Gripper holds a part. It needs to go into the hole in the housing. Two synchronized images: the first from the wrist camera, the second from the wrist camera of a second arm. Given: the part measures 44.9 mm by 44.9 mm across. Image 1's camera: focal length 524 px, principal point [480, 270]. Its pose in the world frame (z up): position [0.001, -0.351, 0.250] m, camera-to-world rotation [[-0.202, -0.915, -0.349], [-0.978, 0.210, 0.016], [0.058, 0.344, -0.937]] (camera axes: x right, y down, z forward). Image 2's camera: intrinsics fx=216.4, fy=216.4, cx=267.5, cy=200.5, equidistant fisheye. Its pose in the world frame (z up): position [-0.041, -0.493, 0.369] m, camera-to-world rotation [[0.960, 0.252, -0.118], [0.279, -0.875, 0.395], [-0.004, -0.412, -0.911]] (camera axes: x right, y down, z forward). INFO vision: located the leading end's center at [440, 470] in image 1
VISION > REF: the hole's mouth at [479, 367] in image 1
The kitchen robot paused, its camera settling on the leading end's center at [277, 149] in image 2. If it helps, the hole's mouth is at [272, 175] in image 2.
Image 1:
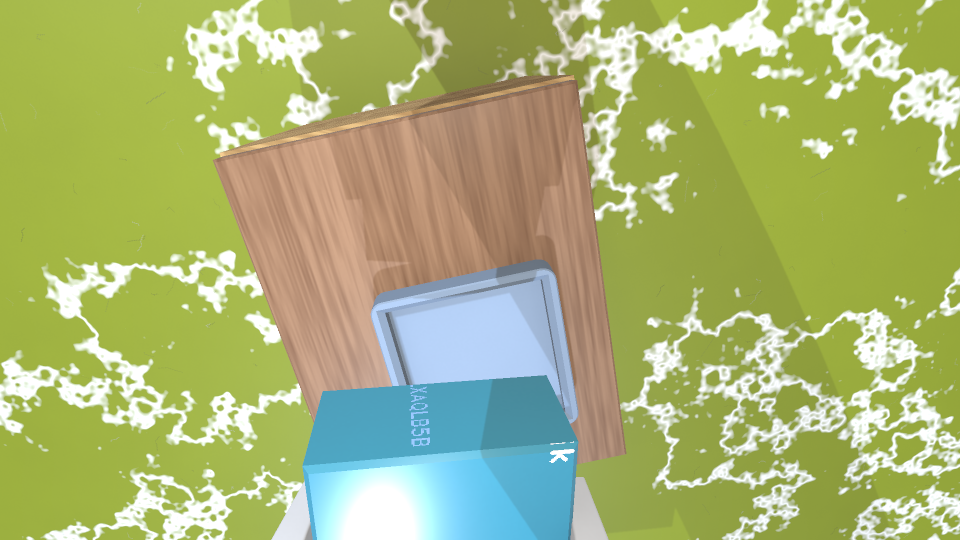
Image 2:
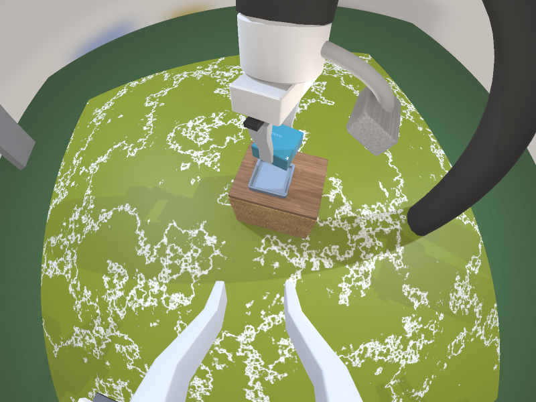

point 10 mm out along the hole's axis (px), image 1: [481, 386]
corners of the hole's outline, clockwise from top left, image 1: [384, 315], [543, 281], [566, 415], [423, 445]
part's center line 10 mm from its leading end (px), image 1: [443, 505]
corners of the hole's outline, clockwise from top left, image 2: [261, 158], [292, 165], [284, 193], [251, 185]
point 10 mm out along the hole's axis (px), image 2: [272, 171]
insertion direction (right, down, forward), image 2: [0.00, 0.41, 0.91]
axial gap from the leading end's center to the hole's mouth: 44.9 mm
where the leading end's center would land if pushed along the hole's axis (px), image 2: [276, 169]
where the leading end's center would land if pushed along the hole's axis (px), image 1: [442, 364]
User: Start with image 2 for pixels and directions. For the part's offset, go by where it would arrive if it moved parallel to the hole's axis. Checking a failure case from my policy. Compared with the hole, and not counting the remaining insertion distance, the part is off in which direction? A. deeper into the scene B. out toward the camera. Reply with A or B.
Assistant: A
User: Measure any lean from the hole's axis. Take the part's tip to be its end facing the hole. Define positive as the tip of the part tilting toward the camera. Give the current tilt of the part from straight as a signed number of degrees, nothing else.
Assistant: -4
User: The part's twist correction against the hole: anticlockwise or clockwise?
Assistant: The twist correction is anticlockwise.
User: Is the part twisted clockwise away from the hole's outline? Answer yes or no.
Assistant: Yes
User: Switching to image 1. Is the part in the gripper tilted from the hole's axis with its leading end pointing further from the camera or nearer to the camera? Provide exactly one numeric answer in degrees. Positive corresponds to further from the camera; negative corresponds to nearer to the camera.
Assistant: 1
